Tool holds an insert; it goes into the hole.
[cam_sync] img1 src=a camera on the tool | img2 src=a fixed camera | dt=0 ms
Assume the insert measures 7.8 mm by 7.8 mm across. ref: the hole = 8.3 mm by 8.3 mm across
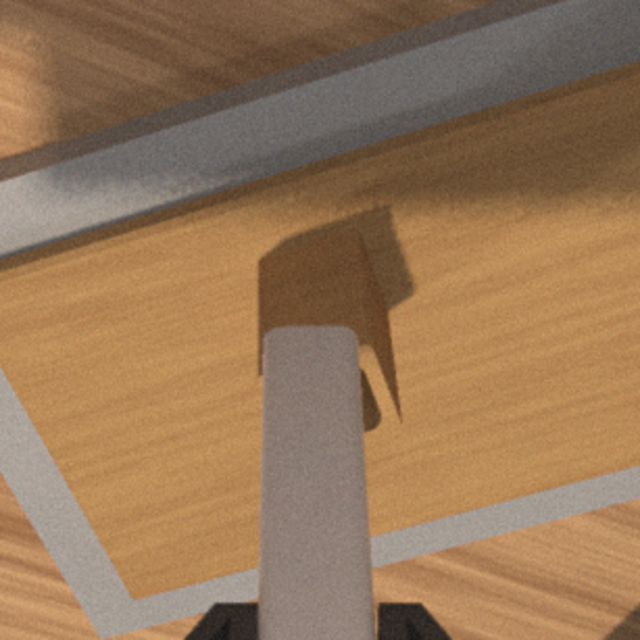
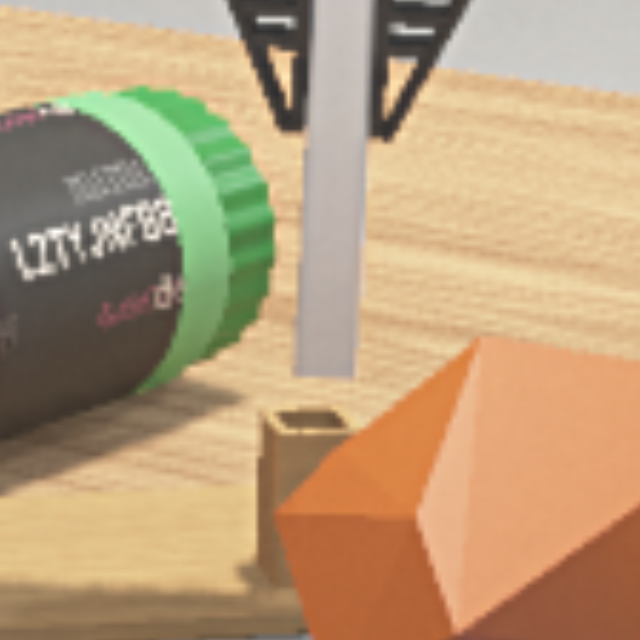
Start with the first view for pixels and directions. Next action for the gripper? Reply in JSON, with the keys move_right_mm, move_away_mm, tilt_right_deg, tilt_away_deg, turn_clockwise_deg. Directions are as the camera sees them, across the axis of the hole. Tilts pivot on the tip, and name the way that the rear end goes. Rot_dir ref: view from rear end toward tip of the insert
{"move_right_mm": 1.6, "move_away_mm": 12.3, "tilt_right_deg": 1, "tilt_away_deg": -2, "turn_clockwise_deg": -18}

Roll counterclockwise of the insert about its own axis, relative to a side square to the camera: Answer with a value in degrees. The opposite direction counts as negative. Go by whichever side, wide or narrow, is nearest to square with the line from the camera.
-0.8

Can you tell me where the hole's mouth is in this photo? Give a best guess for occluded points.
(331, 405)

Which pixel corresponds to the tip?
(310, 363)

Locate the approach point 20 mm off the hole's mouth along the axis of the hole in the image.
(340, 549)

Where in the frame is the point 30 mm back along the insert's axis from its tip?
(316, 628)

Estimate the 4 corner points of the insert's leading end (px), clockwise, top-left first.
(263, 325), (358, 324), (356, 399), (264, 400)

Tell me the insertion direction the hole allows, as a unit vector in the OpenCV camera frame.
[-0.03, -0.61, 0.79]

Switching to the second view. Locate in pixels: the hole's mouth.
(311, 419)

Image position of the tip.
(325, 371)

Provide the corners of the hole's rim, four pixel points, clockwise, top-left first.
(271, 411), (333, 408), (350, 427), (287, 430)

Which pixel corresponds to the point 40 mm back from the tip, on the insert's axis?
(341, 56)

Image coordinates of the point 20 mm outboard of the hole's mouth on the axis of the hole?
(316, 269)

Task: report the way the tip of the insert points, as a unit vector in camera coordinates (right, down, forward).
[-0.04, 0.98, 0.17]

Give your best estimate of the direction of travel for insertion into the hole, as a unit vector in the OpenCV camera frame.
[-0.02, 0.98, 0.20]

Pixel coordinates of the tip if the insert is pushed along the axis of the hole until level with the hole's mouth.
(322, 449)

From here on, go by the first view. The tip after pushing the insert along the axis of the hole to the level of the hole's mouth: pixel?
(307, 296)
